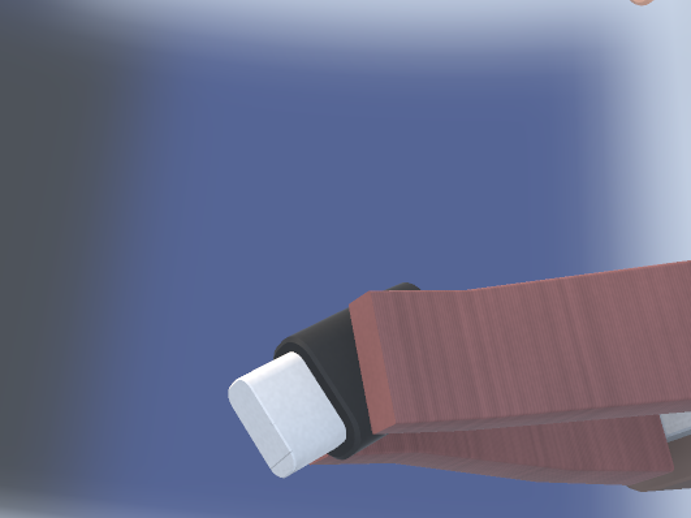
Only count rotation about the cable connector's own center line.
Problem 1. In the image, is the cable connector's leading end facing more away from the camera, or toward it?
toward
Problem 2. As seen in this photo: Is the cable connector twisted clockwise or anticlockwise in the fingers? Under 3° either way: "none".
anticlockwise
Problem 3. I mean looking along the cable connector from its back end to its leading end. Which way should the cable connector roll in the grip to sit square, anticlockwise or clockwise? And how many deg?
anticlockwise, 7.1°
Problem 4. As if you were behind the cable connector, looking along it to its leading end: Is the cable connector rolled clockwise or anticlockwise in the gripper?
clockwise
